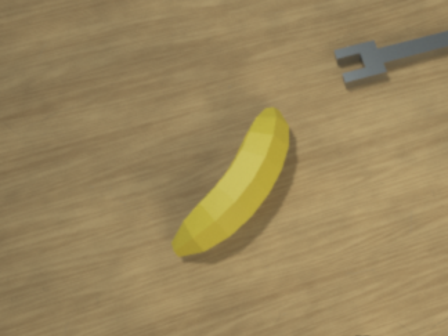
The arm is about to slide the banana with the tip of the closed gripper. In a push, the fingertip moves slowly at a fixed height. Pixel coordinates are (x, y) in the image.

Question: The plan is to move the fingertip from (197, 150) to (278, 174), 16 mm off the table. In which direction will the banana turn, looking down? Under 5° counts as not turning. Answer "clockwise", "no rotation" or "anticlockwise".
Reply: clockwise
